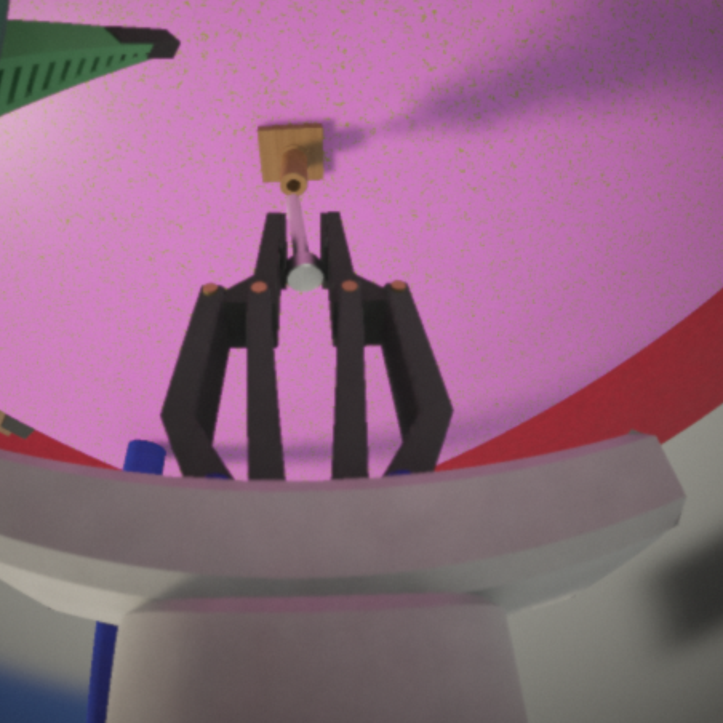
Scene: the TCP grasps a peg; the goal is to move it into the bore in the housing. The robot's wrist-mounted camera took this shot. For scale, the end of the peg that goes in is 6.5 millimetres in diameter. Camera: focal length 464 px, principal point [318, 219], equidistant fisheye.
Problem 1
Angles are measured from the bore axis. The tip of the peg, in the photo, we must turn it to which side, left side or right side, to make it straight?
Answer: right
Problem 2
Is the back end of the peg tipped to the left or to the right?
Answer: right
